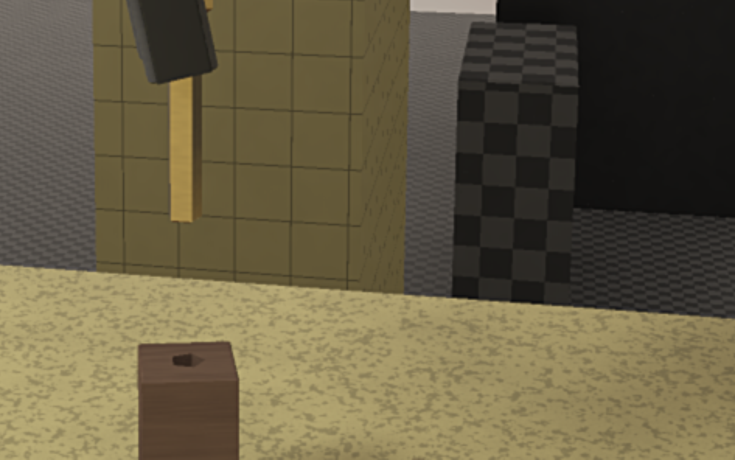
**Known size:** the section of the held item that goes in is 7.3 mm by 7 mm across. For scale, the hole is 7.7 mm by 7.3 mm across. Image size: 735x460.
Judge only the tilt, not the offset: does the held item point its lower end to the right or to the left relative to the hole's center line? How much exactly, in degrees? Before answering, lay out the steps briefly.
Lower end at (184, 218)
30 mm back along its center line: (183, 82)
If it were straight, that would be at (183, 81)
The difference has a component of 0.4 px to the right
At about 4.77 px/mm, that's 0.4 / 4.77 = 0.1 mm
Its top leans asin(0.1 / 30) = 0° that way
So: 0°
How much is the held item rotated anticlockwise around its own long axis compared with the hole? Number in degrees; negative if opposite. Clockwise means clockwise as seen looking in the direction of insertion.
2
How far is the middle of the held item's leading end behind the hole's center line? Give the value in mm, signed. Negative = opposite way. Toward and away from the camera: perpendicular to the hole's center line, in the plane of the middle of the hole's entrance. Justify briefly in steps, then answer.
Lower end at (184, 218), hole at (187, 360)
Gap along the axis ≈ 38.5 mm
Pushed straight in, it lands at (184, 386)
Its miss has a component of 26.1 px toward the viewer
Scale that way ≈ 1.88 px/mm
Offset = 26.1 / 1.88 = 13.9 mm
So: -13.9
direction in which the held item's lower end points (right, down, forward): [0.00, 0.98, 0.21]
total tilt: 1°
